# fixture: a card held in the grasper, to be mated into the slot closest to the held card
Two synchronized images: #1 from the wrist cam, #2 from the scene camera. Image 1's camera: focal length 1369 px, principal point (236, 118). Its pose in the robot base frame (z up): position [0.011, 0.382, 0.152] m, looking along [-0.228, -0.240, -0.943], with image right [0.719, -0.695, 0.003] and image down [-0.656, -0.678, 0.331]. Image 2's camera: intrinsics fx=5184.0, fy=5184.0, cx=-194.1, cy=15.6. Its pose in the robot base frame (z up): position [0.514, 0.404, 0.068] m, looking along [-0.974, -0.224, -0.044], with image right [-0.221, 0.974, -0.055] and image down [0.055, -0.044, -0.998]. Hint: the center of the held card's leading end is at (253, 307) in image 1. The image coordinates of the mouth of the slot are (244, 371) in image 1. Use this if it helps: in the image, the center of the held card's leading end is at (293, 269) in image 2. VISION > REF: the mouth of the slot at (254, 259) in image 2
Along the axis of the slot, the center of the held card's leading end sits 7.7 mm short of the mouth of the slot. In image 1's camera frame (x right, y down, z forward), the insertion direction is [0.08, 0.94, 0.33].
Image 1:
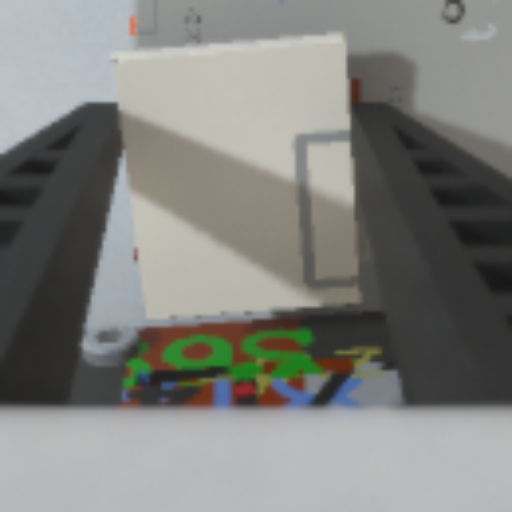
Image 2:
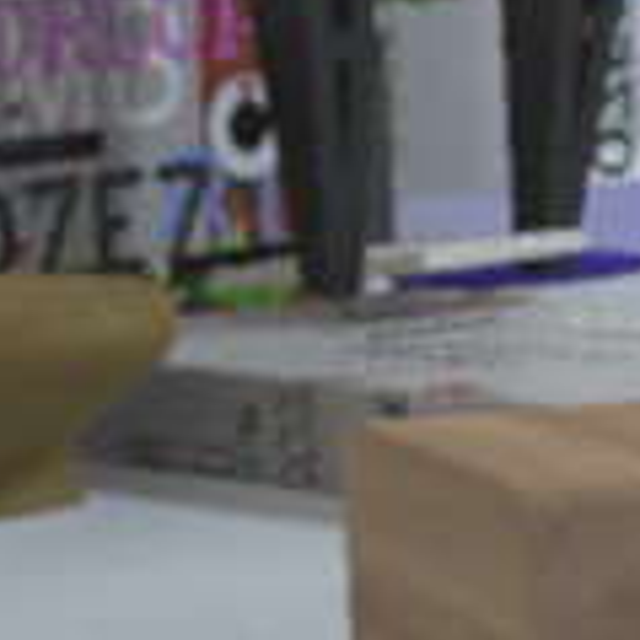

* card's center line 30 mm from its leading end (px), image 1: (229, 63)
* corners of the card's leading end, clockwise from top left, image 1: (147, 311), (358, 294), (360, 304), (146, 321)
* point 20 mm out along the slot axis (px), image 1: (230, 211)
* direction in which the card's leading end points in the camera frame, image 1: [0.09, 0.90, 0.42]
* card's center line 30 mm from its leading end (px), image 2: (492, 251)
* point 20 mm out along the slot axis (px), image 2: (383, 267)
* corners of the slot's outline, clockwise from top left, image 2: (167, 256), (338, 233), (339, 262), (169, 286)
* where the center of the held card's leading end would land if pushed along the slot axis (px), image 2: (244, 266)
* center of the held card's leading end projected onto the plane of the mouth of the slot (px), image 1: (258, 368)
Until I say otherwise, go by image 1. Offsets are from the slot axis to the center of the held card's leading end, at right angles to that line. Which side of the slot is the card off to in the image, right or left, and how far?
Right, 1.6 mm
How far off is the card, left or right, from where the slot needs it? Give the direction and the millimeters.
1.6 mm right
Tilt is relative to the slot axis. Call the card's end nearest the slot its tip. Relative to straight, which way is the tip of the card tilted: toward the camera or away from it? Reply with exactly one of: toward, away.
away
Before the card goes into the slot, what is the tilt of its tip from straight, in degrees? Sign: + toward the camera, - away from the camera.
-6°
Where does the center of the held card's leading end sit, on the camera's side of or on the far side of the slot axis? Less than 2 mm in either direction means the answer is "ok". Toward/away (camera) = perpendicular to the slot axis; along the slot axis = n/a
ok
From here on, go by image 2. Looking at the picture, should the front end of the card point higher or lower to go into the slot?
higher
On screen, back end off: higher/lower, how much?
Higher, 6°
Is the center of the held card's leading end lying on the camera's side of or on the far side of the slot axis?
camera's side
